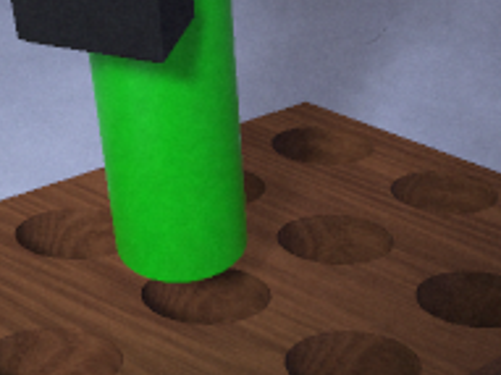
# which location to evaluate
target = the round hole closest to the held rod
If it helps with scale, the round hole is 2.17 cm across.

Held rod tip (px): (183, 249)
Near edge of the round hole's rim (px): (207, 324)
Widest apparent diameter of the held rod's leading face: 105 px
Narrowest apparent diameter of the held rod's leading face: 65 px
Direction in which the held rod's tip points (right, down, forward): [-0.05, 0.71, 0.70]
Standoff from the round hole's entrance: 9.1 mm
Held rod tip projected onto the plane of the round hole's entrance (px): (183, 299)
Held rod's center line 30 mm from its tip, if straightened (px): (181, 72)

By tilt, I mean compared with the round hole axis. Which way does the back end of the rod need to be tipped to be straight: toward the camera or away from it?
The back end needs to be tipped away from the camera.

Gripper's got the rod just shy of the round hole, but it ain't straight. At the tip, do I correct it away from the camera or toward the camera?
Toward

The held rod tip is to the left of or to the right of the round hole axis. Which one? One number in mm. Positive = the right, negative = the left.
-3.8

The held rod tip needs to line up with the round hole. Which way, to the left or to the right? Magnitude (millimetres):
Right, 3.8 mm

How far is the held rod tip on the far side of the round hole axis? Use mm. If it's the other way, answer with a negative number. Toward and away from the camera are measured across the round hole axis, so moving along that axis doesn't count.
-2.0

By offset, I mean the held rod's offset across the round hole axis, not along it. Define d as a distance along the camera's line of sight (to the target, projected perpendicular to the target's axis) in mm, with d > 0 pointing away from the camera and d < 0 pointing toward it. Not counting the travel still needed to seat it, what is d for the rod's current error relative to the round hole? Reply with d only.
-2.0
